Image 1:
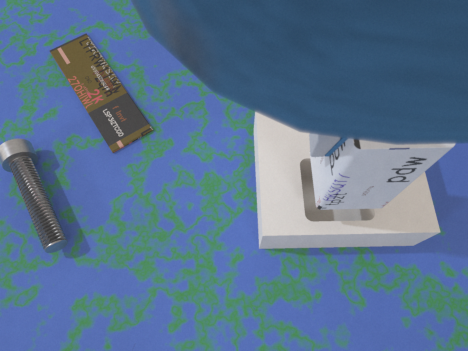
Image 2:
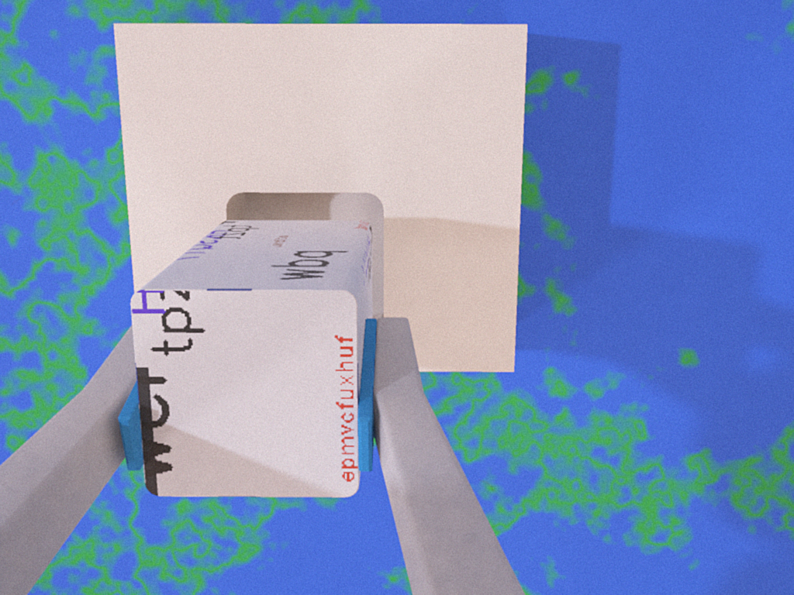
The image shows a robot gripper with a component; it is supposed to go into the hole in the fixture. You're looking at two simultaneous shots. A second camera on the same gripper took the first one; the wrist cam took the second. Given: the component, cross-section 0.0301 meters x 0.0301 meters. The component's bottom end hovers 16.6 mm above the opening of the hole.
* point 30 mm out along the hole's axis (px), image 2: [288, 305]
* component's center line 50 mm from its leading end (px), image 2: [255, 381]
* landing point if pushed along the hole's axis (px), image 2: [306, 276]
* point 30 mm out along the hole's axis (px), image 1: [354, 161]
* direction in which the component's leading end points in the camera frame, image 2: [0.01, -0.25, 0.97]
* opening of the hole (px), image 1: [336, 188]
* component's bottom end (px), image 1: [345, 177]
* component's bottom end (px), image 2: [297, 294]
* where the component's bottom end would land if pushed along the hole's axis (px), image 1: [336, 190]
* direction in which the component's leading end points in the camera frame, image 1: [0.01, 0.40, 0.91]
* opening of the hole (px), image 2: [306, 269]
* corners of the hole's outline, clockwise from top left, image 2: [225, 192], [383, 192], [384, 343], [232, 343]
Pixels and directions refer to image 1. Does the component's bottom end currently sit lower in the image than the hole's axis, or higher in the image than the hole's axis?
lower
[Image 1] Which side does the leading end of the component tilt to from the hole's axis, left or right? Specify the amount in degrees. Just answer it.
right, 0.1 degrees
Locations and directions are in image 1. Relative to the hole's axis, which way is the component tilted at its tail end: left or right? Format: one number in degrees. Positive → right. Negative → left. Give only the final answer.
-0.1
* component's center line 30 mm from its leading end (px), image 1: [367, 145]
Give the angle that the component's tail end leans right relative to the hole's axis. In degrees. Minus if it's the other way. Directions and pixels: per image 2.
-0.1
